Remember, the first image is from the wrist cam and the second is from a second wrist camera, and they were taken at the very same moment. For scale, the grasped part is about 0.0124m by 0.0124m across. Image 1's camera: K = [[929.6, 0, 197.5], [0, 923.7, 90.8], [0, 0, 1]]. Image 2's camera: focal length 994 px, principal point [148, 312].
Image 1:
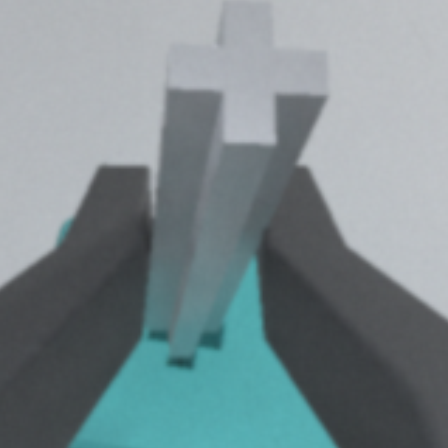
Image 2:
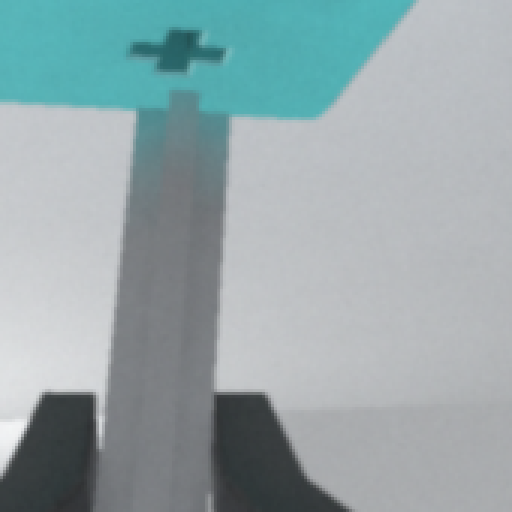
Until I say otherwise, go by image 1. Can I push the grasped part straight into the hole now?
No. Tilt the grasped part's tail end 3.9° left and 12.6° away from the camera, pivoting on its tip. Turn it 8.6° clockwise, as seen from its tail end. Shift the grasped part 1 mm right and 2 mm away from the camera. Then push it straight in.
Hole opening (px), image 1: [185, 331]
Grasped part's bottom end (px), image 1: [181, 318]
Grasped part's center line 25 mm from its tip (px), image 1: [190, 282]
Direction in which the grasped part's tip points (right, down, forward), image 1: [-0.07, 0.43, 0.90]
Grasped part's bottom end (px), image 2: [183, 119]
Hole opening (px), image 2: [178, 54]
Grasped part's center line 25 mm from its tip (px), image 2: [169, 287]
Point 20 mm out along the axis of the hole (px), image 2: [179, 192]
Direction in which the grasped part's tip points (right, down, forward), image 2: [0.08, -0.91, 0.41]
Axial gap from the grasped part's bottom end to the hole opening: 11 mm
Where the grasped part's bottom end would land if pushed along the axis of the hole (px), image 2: [182, 46]
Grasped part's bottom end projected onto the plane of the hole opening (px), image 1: [182, 343]
